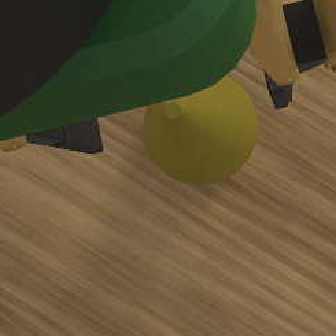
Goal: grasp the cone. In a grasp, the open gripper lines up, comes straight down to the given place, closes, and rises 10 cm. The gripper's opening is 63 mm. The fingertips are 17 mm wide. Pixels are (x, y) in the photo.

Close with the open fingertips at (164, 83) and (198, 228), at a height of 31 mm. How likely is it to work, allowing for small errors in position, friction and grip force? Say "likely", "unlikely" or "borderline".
likely
